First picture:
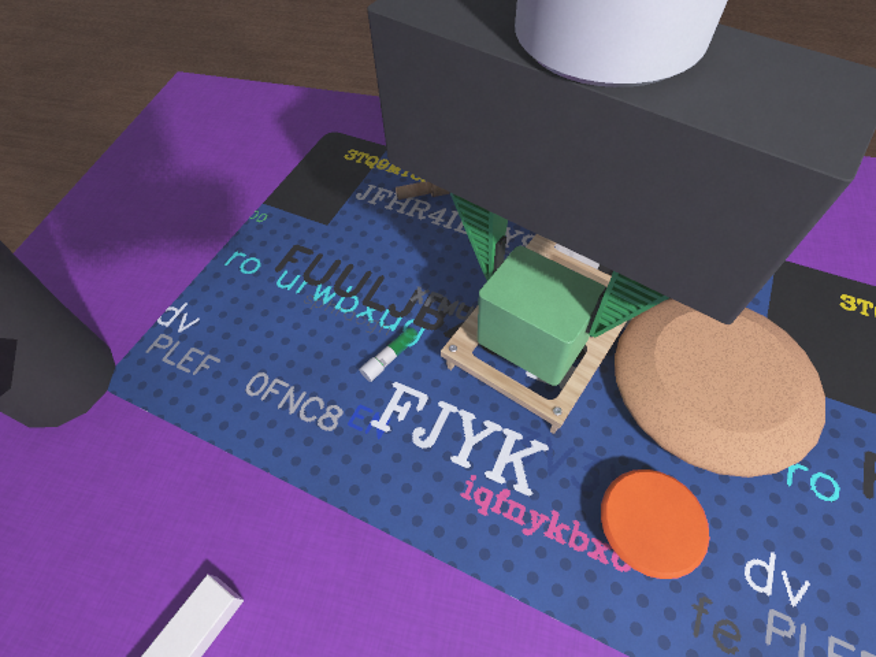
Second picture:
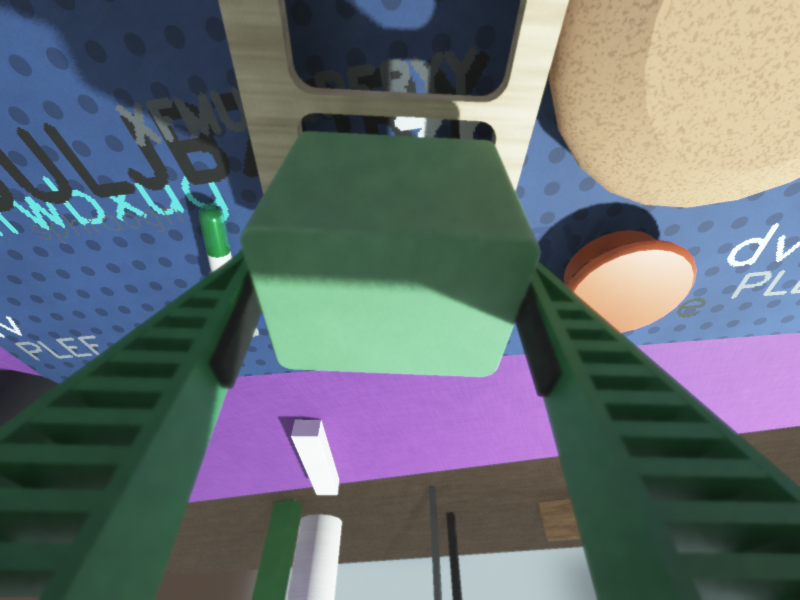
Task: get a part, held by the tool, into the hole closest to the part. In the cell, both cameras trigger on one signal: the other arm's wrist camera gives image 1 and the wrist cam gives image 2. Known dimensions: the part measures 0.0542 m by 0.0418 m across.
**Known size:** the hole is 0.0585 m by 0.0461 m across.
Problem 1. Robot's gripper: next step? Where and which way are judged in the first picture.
It's lined up and straight, so push it straight in.
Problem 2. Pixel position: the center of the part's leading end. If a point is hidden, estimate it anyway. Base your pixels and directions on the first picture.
(532, 338)
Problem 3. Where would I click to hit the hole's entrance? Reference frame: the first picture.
(529, 349)
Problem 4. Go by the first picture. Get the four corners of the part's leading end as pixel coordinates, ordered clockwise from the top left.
(511, 294), (590, 335), (556, 387), (475, 340)
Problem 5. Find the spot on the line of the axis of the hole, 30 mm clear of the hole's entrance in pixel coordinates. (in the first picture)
(535, 322)
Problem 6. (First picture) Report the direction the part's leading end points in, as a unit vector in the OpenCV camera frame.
[0.04, 0.54, 0.84]
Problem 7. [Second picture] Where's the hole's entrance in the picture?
(395, 192)
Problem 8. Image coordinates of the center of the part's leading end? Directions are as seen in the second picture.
(395, 206)
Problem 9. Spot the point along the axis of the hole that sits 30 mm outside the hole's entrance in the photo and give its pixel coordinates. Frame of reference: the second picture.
(393, 245)
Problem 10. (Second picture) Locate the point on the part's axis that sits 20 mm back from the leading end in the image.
(392, 244)
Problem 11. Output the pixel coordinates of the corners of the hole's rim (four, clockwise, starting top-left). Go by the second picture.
(294, 111), (500, 121), (472, 252), (313, 246)
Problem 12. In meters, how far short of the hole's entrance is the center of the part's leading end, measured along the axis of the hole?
0.011 m
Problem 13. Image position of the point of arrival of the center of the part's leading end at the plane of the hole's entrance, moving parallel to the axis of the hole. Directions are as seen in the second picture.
(395, 188)
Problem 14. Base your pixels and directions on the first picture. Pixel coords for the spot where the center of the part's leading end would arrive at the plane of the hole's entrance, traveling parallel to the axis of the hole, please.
(530, 347)
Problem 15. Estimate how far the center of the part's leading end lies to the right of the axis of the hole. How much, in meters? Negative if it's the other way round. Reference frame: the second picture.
0.000
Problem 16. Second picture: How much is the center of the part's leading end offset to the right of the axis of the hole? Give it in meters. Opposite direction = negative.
0.000
